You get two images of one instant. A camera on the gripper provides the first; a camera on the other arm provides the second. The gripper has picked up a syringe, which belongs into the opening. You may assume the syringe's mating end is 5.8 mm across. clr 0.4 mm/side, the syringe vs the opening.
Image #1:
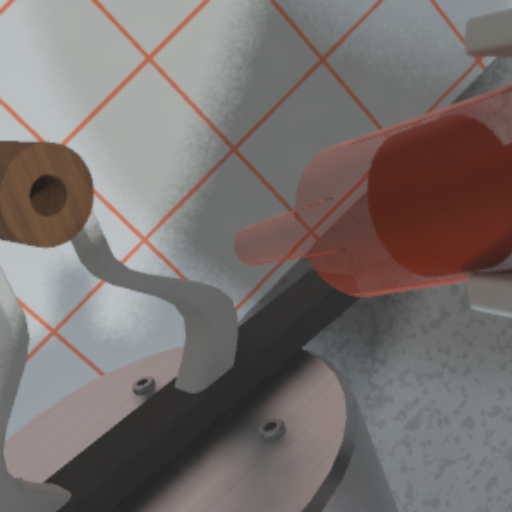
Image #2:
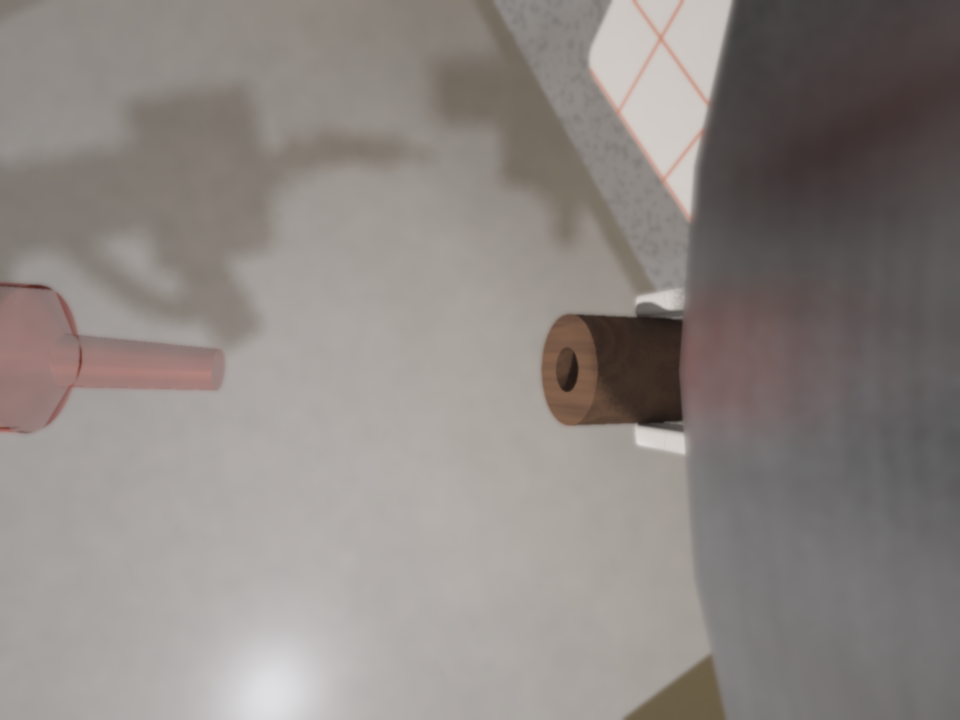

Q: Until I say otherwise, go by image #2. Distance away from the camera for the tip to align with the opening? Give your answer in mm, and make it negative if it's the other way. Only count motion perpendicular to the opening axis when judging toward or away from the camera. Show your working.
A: Image #2: tip at x=218, y=369, opening at x=566, y=369
Image #1: tip at x=249, y=246, opening at x=48, y=195
Let g be the gap along the axis, d the offset away from image #2's camera, and s the offset downward in image #2
s ≈ 0.2 mm
In image #2 it looks 38.5 mm out along the axis: 0.87 g + 0.49 d = 38.5
In image #1 it looks 3.3 mm across the axis (down is positive): -0.82 d + 0.57 s = 3.3
Solving: g = 46.4 mm, d = -3.9 mm
So: 3.9
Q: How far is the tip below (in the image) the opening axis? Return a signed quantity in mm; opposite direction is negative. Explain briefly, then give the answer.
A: Tip at x=218, y=369, opening at x=566, y=369
Gap along the axis ≈ 46.5 mm
Pushed straight in, it lands at x=580, y=371
Its miss has a component of 1.7 px toward the bottom of the picture
Scale that way ≈ 6.94 px/mm
Offset = 1.7 / 6.94 = 0.2 mm
So: 0.2
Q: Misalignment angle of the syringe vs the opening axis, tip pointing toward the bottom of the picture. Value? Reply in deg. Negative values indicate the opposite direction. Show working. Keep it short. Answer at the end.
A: Tip at x=218, y=369
10 mm back along its center line: x=123, y=364
If it were straight, that would be at x=114, y=369
The difference has a component of 5.4 px toward the top of the picture
At about 9.28 px/mm, that's 5.4 / 9.28 = 0.6 mm
Its back end leans asin(0.6 / 10) = 3° that way, so its tip points toward the bottom of the picture
So: 3
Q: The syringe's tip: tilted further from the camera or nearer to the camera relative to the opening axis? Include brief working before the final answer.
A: If it were straight, the syringe would be seen about 93° from end-on
It's seen about 107° from end-on
Its back end leans 107 - 93 = 14° further from the camera, so its tip points nearer to the camera
So: Nearer
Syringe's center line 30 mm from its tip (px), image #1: x=434, y=200
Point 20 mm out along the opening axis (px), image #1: x=118, y=203
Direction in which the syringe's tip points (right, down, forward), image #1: [-0.55, 0.19, 0.81]
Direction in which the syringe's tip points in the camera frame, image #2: [0.99, 0.07, 0.12]
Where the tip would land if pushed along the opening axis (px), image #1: x=57, y=217
